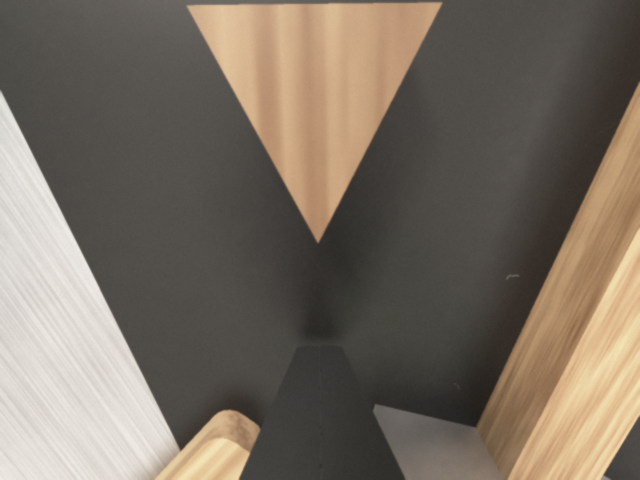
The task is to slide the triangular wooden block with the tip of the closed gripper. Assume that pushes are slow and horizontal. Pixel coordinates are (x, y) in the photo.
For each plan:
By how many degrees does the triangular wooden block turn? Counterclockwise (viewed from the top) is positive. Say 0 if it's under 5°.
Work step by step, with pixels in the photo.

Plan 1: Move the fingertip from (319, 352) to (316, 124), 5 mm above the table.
Center of mass: (316, 98)
The line of the push goes through the center of mass.
That leaves almost no lever to turn it.
Answer: 0
